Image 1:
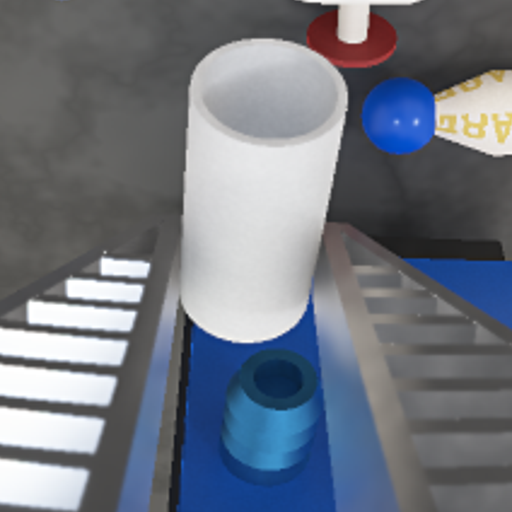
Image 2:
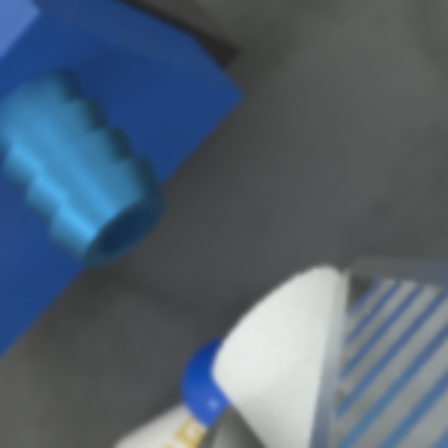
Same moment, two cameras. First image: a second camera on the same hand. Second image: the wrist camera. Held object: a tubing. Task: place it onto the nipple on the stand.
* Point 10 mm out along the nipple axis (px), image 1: (285, 344)
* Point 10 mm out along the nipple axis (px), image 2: (168, 286)
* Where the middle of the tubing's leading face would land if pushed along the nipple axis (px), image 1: (231, 377)
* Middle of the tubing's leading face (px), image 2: (276, 324)
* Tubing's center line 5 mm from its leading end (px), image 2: (300, 354)
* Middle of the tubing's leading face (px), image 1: (244, 290)
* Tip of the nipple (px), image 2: (125, 231)
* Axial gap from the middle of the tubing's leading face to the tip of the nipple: 24.2 mm
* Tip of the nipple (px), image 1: (278, 378)
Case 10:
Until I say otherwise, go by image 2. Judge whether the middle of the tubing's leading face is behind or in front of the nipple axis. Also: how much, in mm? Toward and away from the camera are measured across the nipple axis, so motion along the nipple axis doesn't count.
In front, 2.9 mm
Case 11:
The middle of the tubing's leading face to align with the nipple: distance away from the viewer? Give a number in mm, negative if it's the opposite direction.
2.9
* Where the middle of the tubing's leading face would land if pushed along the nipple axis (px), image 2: (163, 188)
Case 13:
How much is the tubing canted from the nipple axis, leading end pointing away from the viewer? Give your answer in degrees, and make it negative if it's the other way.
4
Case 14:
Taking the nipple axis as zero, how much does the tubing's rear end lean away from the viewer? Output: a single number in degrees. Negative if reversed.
-4
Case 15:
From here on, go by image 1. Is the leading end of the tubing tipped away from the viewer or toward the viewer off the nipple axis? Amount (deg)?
Away, 4°
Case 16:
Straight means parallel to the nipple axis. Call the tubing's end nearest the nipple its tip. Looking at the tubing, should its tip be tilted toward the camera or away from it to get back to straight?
toward
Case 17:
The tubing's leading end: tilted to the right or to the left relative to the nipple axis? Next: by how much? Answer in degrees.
0°
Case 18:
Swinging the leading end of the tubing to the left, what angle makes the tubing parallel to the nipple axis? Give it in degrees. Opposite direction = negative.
0
